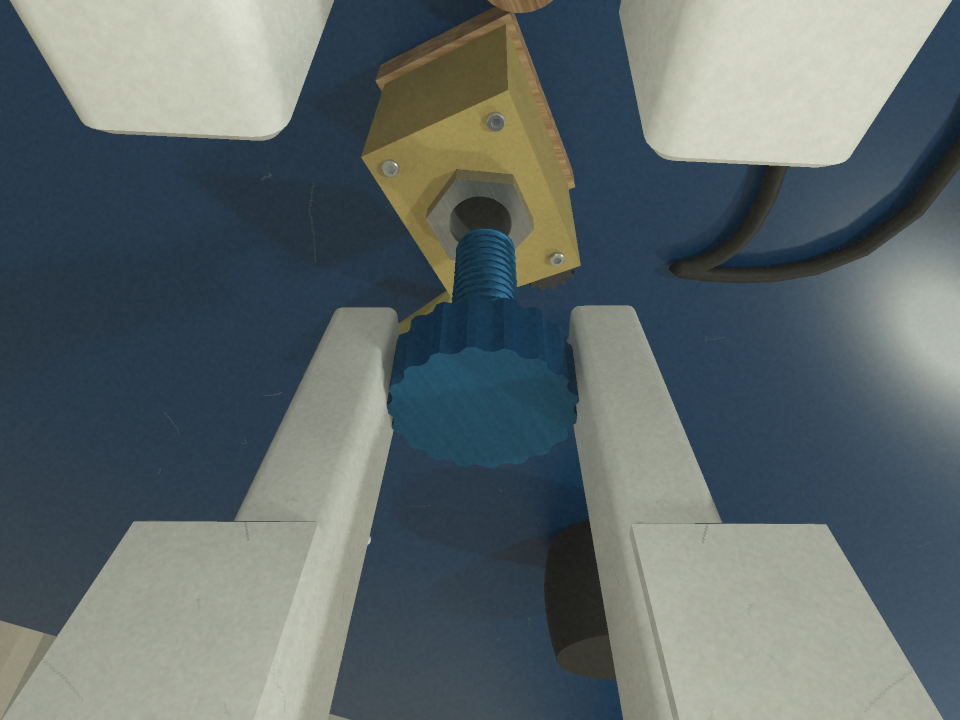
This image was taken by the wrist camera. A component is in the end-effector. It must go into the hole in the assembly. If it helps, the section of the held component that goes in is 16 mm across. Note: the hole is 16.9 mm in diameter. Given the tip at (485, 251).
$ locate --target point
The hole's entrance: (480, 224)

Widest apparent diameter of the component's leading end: 55 px
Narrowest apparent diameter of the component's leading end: 45 px
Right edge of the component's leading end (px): (513, 252)
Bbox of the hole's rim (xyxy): [449, 196, 511, 250]
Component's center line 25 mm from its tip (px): (484, 316)
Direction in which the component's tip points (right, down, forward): [0.02, -0.73, 0.68]
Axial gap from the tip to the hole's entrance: 9 mm
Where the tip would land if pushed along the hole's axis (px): (486, 232)
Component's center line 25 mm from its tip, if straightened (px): (484, 316)
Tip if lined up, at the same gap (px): (479, 243)
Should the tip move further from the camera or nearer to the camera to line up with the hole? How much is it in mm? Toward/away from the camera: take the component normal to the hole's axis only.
2 mm nearer
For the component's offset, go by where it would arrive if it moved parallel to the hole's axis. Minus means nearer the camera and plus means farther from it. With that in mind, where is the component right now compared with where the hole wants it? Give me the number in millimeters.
+2 mm
